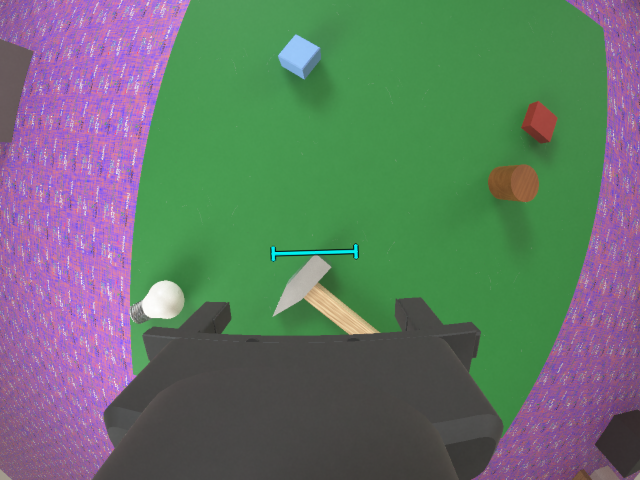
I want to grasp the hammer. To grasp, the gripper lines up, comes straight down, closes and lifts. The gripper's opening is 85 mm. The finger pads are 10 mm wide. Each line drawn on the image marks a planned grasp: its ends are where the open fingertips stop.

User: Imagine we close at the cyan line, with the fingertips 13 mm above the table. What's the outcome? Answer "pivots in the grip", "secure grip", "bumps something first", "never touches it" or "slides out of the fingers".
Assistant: slides out of the fingers
